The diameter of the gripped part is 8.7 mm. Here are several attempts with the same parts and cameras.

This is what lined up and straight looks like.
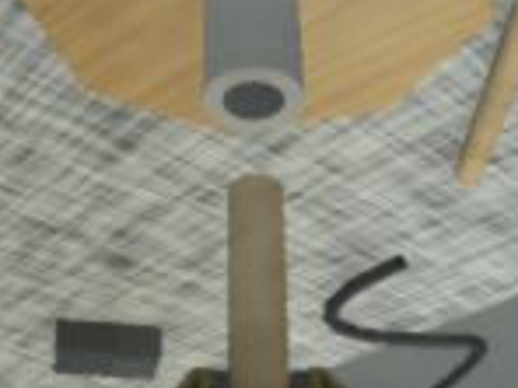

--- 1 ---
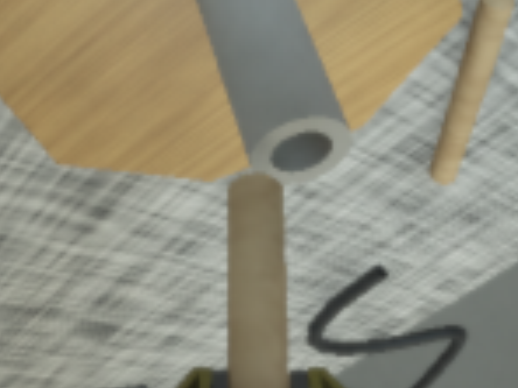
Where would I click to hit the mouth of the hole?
(301, 152)
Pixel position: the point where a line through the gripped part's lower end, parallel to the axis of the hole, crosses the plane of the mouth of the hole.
(249, 163)

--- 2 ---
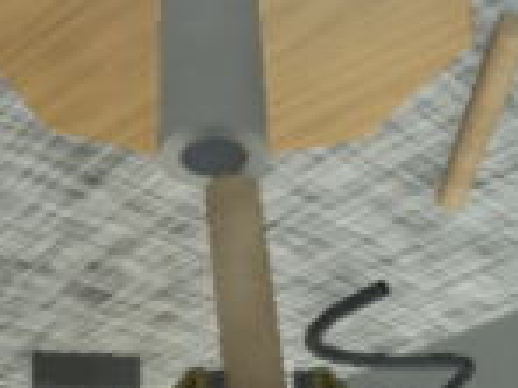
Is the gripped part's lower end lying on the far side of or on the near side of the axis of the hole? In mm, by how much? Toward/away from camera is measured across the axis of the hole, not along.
4 mm to the far side
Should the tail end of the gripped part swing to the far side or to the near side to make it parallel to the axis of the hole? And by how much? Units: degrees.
0.0°
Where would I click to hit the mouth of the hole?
(213, 158)
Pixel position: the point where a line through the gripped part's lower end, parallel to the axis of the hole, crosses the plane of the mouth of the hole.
(230, 173)

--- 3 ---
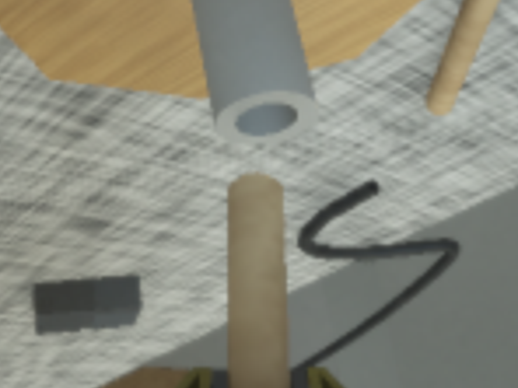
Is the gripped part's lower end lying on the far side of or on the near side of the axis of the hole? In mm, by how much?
1 mm to the near side
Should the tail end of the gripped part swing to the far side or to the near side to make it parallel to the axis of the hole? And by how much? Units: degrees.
9.1° to the far side
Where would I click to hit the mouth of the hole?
(266, 119)
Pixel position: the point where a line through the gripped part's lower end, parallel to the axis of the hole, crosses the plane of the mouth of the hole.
(243, 121)

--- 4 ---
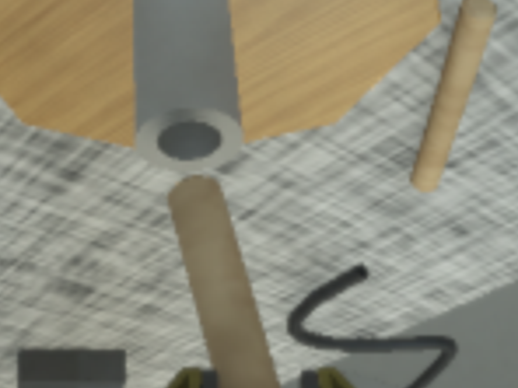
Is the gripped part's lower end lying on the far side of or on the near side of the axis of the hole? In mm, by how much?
2 mm to the far side
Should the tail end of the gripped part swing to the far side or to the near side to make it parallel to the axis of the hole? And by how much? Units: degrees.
0.8° to the near side
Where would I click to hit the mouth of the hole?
(189, 141)
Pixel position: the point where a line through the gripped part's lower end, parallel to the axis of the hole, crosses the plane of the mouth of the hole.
(189, 147)

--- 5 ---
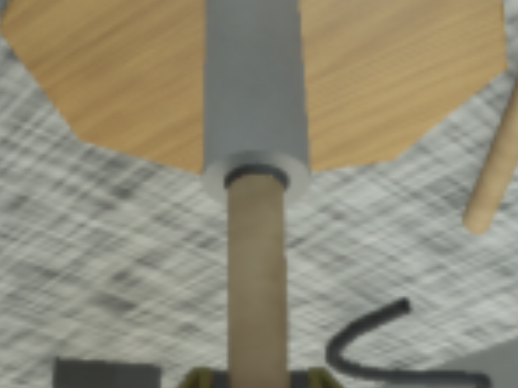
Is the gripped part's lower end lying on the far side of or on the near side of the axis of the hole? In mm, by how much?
0 mm
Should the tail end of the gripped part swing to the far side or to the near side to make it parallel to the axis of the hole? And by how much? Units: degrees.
0.2° to the far side
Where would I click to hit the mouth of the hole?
(256, 182)
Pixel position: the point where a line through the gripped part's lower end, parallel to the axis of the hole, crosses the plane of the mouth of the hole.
(255, 182)

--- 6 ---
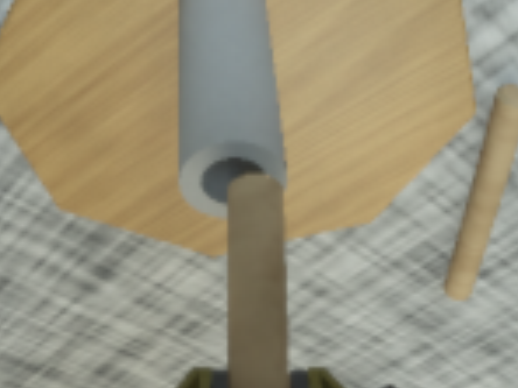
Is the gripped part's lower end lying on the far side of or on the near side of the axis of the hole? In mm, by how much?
0 mm
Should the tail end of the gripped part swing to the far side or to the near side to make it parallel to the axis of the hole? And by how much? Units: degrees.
11.1° to the near side
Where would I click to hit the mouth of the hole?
(233, 181)
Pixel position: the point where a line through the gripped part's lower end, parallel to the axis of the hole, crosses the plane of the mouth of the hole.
(255, 179)

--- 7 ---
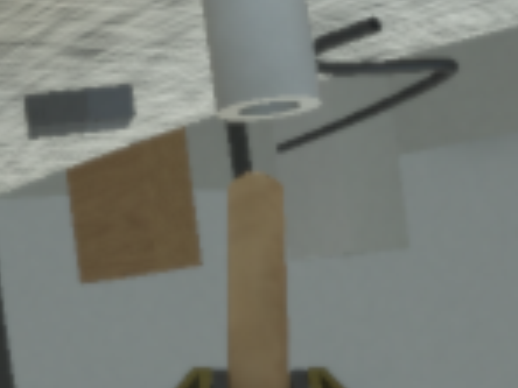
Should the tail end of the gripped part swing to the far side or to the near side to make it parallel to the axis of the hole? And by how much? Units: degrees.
27.9° to the far side
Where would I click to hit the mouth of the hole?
(269, 108)
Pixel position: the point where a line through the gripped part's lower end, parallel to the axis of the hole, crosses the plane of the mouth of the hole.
(245, 106)
